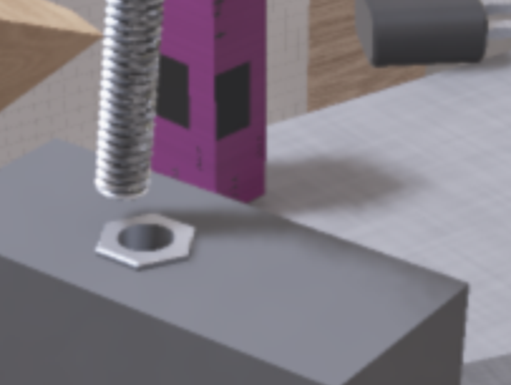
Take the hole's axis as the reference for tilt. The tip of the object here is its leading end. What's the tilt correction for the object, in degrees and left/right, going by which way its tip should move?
6.6° right
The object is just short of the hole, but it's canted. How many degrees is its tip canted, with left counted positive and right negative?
+6.6°
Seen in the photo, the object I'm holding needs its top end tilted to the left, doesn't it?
Yes
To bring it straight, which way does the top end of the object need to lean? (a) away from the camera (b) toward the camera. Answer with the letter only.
b
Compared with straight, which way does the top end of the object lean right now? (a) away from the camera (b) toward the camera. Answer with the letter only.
a
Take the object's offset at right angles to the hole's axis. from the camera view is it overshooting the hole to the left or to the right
to the left
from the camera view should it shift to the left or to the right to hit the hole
to the right
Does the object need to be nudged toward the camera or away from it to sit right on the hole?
Toward it
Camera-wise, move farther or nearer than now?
Nearer
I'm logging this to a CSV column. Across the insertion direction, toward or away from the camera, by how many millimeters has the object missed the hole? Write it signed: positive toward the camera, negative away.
-11
